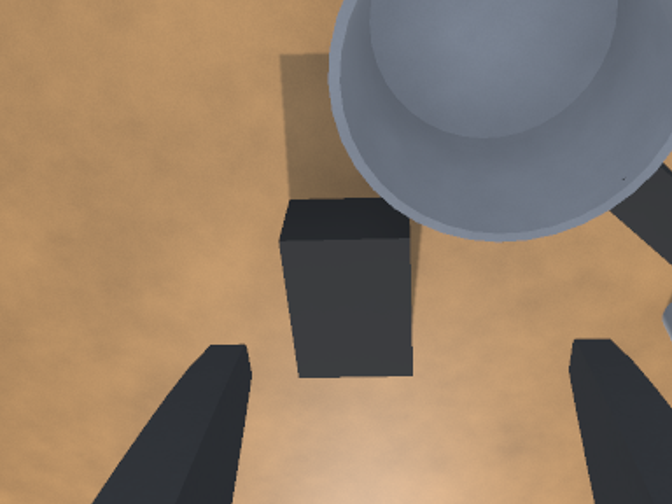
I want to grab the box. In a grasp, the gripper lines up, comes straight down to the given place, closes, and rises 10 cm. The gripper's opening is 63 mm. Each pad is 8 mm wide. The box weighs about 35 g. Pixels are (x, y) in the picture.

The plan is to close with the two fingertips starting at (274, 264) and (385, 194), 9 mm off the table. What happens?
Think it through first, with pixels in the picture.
Way in: a finger hits the box at (395, 238).
Answer: A finger hits the box on the way in.
